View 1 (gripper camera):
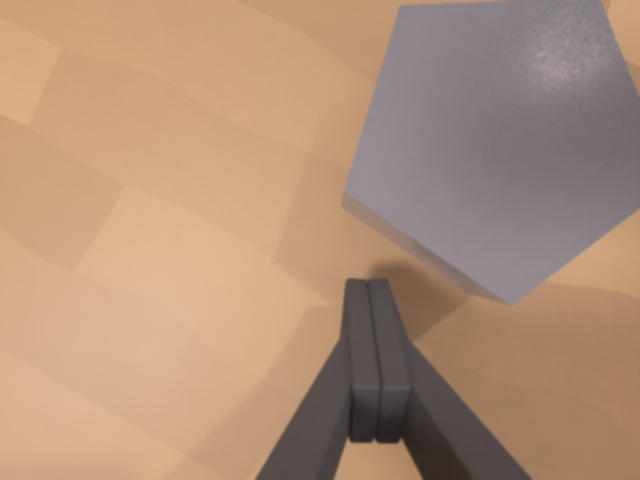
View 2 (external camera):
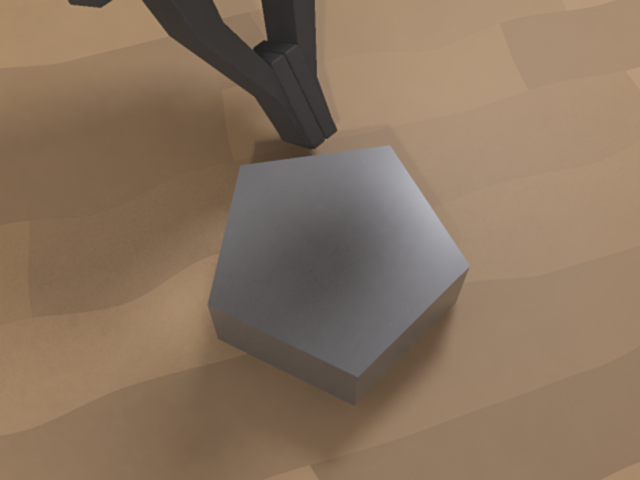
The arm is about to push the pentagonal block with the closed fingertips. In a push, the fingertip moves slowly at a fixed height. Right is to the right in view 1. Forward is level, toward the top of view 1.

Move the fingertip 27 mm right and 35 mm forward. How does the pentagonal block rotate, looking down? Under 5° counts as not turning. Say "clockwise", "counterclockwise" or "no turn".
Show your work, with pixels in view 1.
The push goes from (364, 305) to (457, 182).
In view 1, it goes mostly up.
The center of mass is at (479, 151). Projected to the push's height, it's at (471, 156).
The push's line passes through the center of mass.
Pushing up, through the center of mass, slides it with almost no turn.
Answer: no turn

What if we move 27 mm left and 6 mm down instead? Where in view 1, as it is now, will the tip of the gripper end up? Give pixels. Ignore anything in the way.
(273, 302)
